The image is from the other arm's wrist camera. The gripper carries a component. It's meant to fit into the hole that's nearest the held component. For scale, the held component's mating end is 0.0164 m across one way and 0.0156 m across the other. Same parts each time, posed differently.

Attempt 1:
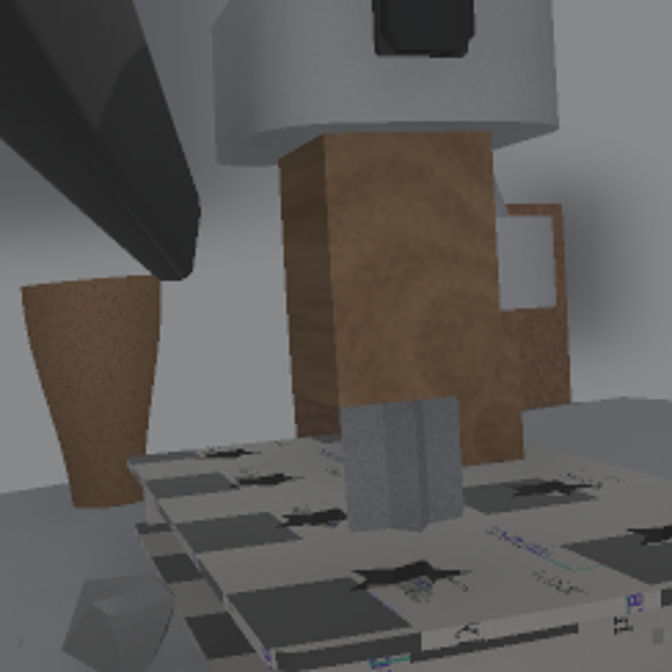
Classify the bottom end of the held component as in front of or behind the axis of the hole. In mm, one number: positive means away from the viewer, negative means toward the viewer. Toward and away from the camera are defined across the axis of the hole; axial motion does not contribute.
0.0
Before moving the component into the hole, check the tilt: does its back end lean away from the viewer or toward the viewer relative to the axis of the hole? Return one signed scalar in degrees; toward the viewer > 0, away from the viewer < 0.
0
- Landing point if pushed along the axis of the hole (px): (405,576)

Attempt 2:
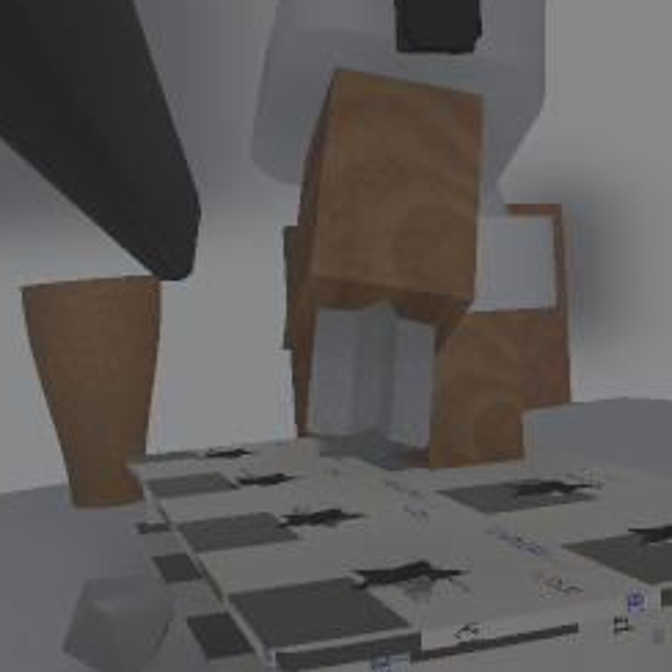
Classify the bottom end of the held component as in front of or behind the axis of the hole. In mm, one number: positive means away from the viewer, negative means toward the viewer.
-2.4
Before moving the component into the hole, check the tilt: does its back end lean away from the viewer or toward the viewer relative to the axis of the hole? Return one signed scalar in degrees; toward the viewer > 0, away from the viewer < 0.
-27
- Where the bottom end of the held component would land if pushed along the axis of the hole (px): (373,583)

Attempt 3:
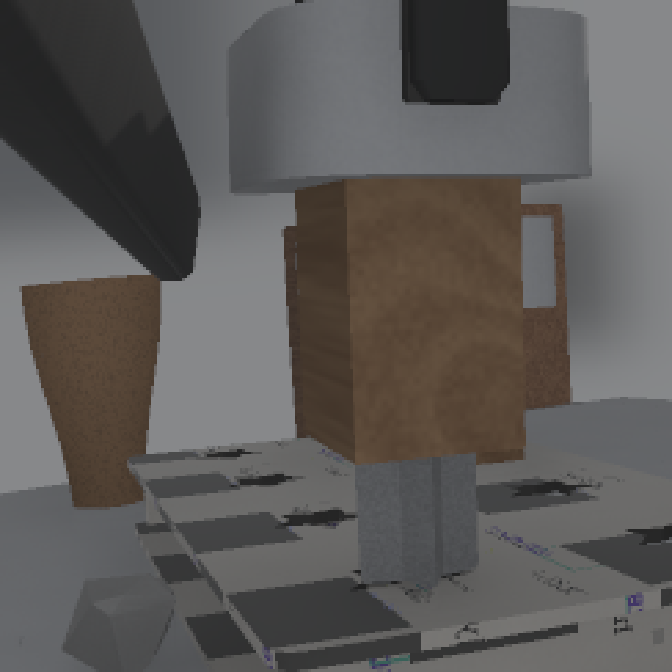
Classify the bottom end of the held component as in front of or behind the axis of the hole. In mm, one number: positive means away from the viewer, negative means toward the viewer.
-4.8
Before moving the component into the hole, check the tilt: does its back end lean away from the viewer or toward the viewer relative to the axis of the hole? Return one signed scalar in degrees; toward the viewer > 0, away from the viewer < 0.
2
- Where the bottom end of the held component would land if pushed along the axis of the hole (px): (415,584)

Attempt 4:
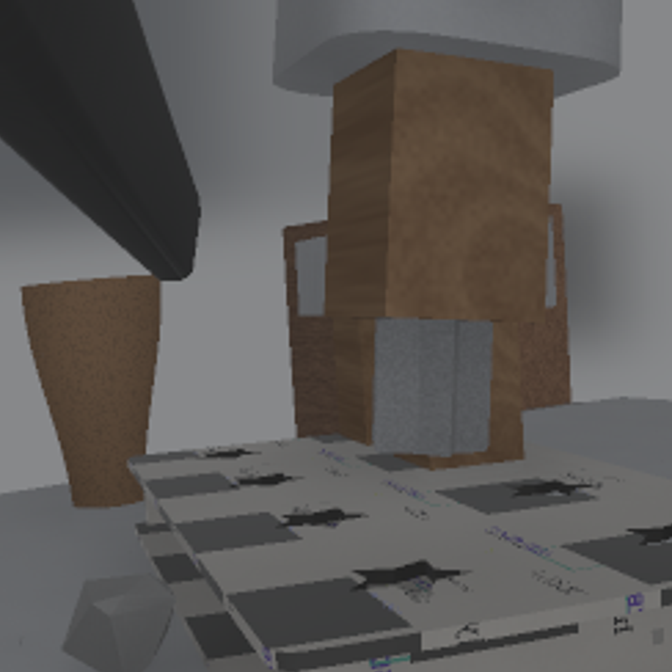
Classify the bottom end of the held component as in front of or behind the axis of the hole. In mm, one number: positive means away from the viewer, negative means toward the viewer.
0.3
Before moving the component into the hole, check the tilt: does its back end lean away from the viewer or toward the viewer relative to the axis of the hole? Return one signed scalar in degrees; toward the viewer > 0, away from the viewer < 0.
-2
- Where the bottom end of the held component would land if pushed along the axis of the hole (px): (432,574)

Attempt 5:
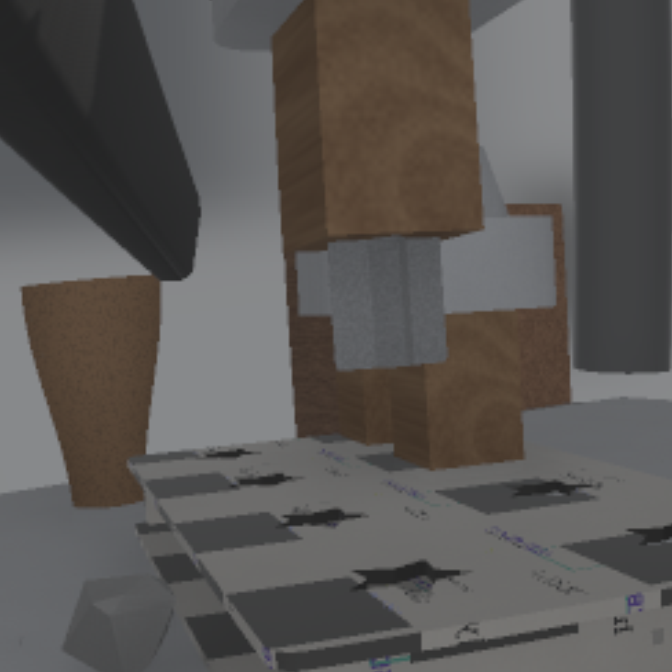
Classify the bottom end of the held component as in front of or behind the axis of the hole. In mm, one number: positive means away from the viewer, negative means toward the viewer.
8.6
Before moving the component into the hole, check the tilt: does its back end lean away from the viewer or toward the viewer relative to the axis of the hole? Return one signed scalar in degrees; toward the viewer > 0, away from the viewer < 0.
-2
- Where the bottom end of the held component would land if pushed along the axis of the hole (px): (399,561)

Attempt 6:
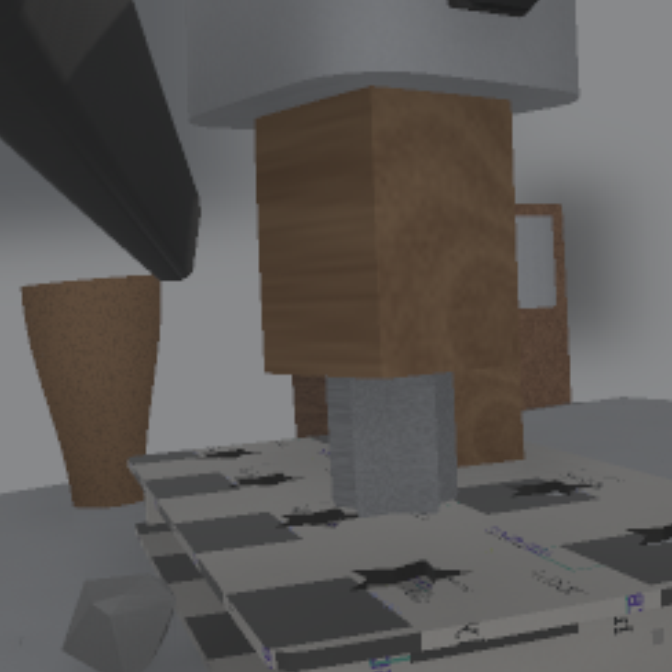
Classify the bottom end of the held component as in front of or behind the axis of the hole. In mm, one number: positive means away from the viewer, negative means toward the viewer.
-8.2
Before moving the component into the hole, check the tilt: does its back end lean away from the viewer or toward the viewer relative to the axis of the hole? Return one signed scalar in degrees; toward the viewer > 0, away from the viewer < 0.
0
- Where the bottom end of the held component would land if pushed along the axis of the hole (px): (402,592)
